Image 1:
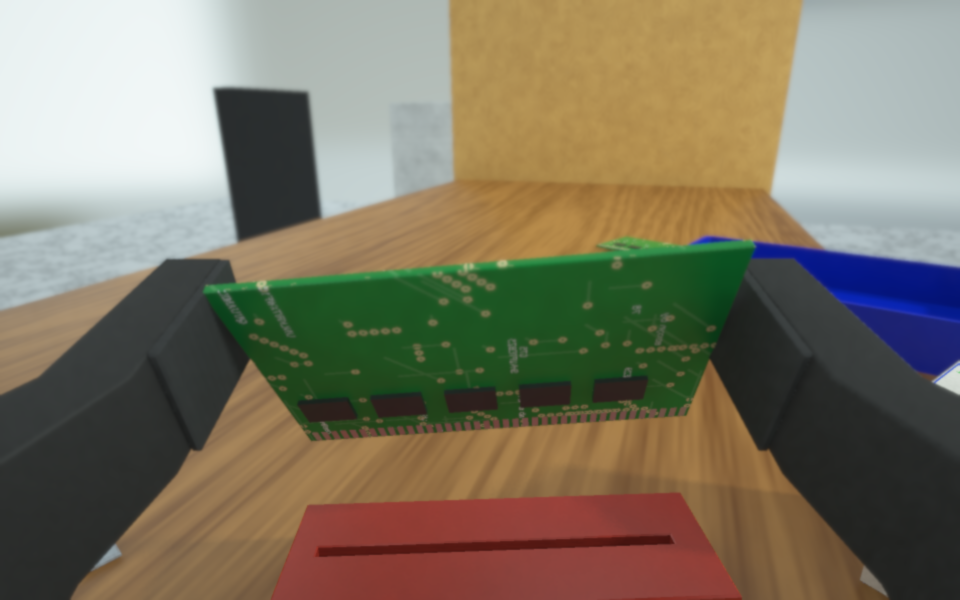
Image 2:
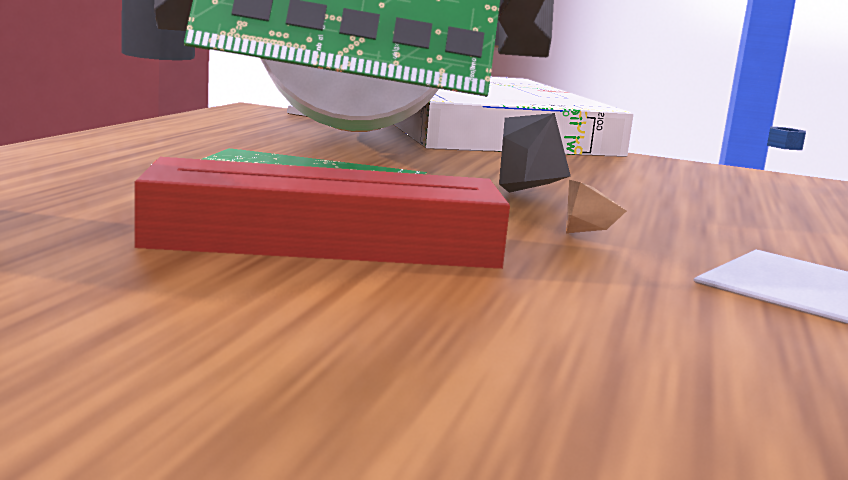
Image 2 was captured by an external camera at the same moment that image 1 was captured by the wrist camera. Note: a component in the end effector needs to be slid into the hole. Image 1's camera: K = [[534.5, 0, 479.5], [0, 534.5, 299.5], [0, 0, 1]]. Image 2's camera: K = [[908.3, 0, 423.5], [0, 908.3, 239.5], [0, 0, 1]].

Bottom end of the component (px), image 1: (495, 425)
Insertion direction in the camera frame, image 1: [0.01, 0.95, 0.32]
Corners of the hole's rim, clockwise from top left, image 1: (321, 546), (667, 534), (671, 543), (318, 556)
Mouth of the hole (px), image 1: (496, 544)

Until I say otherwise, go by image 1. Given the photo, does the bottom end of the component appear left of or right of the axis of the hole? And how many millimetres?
0.2 mm left
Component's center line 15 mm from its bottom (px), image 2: (346, 19)

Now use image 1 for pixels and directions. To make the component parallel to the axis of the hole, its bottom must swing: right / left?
Left
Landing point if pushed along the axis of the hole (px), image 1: (495, 536)
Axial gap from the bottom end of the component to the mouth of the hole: 29.2 mm

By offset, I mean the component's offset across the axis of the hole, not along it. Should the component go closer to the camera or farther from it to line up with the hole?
Closer

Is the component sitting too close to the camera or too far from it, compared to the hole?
Too far
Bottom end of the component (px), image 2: (337, 70)
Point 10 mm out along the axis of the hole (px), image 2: (333, 142)

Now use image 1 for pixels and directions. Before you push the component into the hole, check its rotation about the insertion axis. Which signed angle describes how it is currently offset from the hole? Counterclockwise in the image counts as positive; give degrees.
-2°

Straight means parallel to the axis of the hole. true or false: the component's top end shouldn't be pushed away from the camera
false

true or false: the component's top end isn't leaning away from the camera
true
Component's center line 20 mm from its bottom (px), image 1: (487, 374)
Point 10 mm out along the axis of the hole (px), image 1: (496, 508)
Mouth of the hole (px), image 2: (330, 179)
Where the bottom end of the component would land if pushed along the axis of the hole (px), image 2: (331, 181)
